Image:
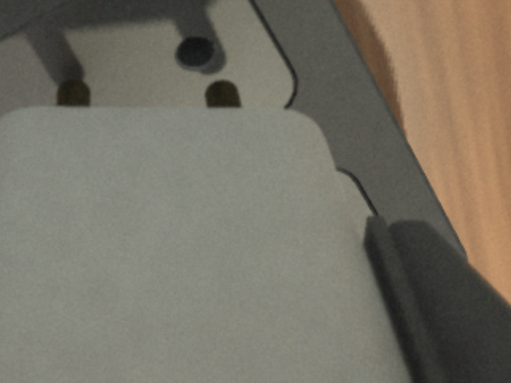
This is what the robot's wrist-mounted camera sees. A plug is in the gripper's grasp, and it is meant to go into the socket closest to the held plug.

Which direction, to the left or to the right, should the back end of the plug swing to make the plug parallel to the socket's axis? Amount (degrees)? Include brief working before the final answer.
Tip at (147, 91)
30 mm back along its center line: (159, 272)
If it were straight, that would be at (182, 284)
The difference has a component of 20.7 px to the left
At about 10.22 px/mm, that's 20.7 / 10.22 = 2.0 mm
Its back end leans asin(2.0 / 30) = 4° that way, so its tip points to the right
Final answer: Right, 4 degrees

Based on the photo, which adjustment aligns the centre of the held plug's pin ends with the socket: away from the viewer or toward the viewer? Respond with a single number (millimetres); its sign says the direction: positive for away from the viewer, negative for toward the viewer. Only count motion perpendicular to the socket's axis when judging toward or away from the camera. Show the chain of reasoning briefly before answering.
Tip at (147, 91), socket at (131, 85)
Gap along the axis ≈ 2.0 mm
Pushed straight in, it lands at (145, 81)
Its miss has a component of 1.4 px toward the viewer
Scale that way ≈ 6.11 px/mm
Offset = 1.4 / 6.11 = 0.2 mm
Final answer: 0.2

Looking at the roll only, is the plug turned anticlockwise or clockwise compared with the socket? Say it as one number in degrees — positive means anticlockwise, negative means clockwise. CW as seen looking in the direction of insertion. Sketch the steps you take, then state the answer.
Across its tip, its midline runs from (57, 90) to (237, 91)
Matched to the socket, that would run from (70, 127) to (228, 53)
So it's rolled about 30° clockwise
Final answer: -30

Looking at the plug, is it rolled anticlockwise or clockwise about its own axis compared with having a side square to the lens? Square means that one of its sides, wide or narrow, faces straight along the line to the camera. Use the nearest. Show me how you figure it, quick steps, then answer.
Across its tip, its midline runs from (57, 90) to (237, 91)
Square to the camera, that would run from (58, 96) to (237, 86)
So it's rolled about 4° clockwise
Final answer: Clockwise

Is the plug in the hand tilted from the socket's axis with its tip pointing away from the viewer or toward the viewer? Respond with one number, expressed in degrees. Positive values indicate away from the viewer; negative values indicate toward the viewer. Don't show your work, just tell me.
4

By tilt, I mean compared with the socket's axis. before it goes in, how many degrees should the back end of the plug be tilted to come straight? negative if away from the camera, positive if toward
-4°

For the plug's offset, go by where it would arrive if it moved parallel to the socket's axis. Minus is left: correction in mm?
-1.9 mm

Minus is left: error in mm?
1.9 mm
